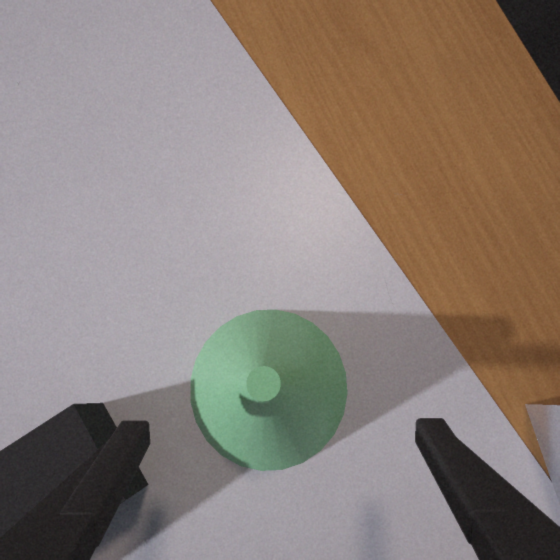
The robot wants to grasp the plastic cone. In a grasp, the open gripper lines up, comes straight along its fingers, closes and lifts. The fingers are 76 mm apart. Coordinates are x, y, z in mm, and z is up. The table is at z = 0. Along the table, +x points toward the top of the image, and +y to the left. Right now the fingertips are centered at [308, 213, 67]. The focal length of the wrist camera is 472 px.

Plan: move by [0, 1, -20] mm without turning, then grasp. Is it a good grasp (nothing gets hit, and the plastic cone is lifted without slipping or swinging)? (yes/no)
no
